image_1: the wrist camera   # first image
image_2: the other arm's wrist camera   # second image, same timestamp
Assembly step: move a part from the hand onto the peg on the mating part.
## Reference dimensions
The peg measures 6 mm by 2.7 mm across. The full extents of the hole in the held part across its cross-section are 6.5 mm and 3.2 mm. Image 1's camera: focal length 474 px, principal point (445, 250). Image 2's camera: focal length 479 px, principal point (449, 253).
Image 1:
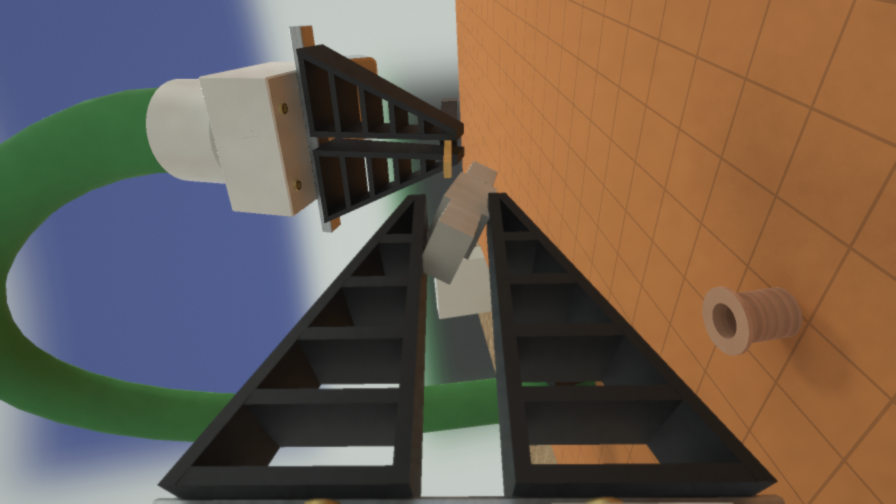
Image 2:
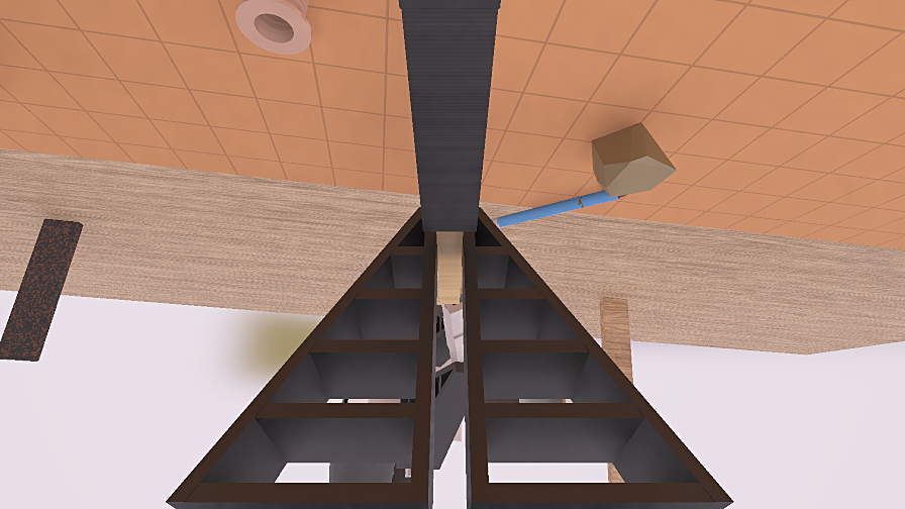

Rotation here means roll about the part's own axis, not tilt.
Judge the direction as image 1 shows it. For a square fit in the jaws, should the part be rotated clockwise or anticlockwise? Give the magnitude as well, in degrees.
25° anticlockwise
